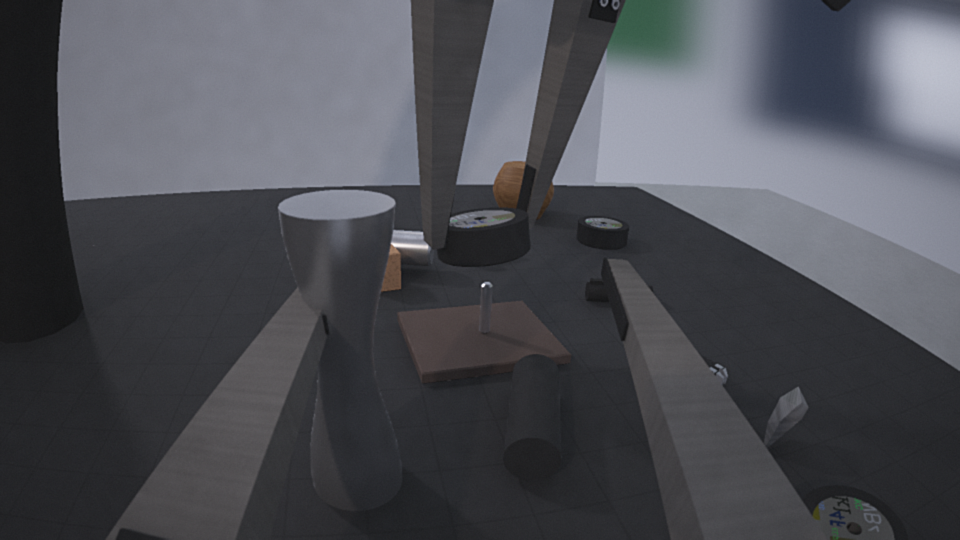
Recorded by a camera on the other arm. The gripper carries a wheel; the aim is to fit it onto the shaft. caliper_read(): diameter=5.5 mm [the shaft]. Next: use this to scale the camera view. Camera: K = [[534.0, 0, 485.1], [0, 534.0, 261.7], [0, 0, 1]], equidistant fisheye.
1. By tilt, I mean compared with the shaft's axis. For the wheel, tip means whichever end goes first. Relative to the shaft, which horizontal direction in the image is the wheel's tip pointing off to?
Right

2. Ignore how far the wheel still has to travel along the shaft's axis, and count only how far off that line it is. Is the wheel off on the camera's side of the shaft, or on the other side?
the camera's side

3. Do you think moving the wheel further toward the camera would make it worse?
Yes

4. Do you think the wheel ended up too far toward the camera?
Yes

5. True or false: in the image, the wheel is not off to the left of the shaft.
False

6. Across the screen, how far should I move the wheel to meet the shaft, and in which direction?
2.2 mm to the right

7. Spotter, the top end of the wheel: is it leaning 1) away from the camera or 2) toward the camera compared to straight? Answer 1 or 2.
1
